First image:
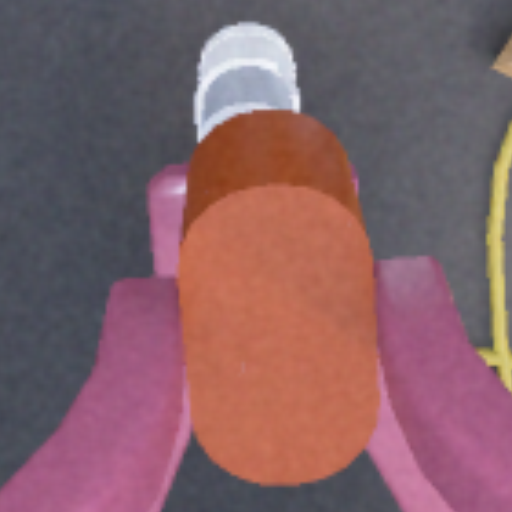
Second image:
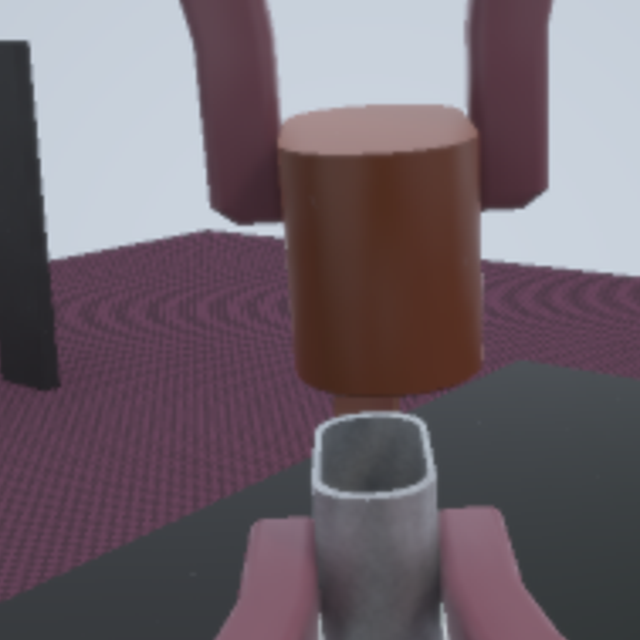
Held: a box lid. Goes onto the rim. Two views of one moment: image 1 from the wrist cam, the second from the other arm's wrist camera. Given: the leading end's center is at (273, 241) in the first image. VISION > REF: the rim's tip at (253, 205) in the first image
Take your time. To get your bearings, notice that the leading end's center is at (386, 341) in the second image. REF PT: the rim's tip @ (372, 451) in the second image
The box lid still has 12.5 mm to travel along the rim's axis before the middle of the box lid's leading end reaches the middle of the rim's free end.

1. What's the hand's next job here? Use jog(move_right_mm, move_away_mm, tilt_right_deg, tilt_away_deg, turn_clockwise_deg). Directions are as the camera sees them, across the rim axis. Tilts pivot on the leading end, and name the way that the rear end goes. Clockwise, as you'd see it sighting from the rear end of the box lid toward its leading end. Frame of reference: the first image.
jog(-2.2, -0.3, 0, -4, 0)
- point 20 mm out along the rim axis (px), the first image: (254, 263)
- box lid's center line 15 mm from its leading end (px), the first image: (277, 301)
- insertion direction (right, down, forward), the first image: [-0.03, -0.19, 0.98]
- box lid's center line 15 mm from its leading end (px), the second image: (379, 204)
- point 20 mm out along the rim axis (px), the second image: (362, 273)
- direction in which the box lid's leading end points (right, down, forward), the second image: [0.06, 0.95, 0.32]
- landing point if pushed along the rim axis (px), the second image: (392, 451)
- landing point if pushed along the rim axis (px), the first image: (270, 206)
